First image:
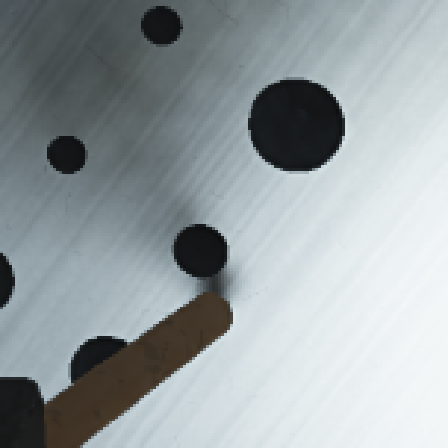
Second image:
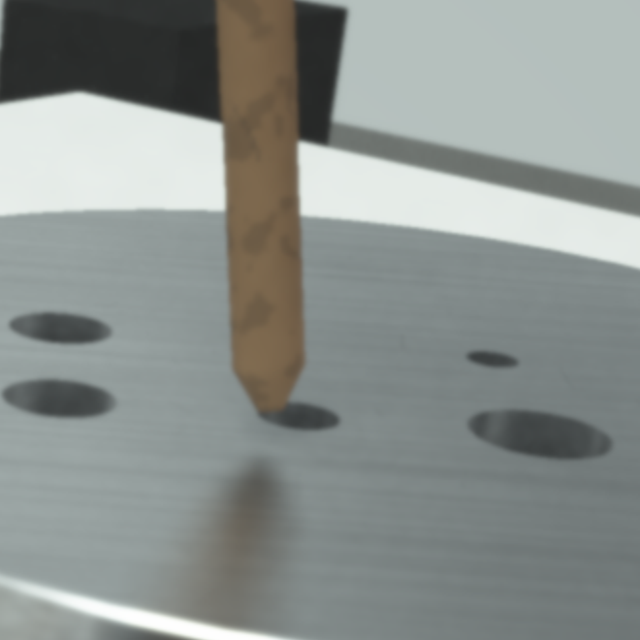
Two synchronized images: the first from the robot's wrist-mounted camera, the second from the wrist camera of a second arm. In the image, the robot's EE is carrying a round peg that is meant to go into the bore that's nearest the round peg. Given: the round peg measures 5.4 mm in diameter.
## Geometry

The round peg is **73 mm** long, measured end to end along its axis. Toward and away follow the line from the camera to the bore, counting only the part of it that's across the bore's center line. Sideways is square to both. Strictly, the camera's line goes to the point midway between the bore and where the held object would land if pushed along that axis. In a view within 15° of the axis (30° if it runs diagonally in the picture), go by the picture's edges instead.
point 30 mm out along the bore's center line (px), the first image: x=147, y=335
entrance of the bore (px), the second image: x=298, y=415
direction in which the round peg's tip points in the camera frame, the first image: [0.25, -0.21, 0.95]
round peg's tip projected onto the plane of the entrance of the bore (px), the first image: x=225, y=300
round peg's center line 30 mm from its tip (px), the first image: x=99, y=397

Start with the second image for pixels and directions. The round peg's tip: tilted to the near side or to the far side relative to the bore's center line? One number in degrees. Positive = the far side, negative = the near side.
-10
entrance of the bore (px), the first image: x=200, y=251

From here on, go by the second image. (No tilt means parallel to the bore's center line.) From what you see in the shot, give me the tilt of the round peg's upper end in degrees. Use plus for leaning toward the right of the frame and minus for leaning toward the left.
-10°

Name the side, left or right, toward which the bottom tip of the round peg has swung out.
right
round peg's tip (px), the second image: x=270, y=409
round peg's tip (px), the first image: x=222, y=306
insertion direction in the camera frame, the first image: [0.00, -0.21, 0.98]
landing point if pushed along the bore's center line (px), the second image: x=266, y=438
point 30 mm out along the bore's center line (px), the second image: x=359, y=16

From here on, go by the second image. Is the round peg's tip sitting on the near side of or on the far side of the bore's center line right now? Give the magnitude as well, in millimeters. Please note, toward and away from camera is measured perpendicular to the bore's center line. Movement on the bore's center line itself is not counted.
near side, 6.1 mm

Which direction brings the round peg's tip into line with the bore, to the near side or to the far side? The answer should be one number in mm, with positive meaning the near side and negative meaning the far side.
-6.1
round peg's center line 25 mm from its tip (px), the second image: x=257, y=62
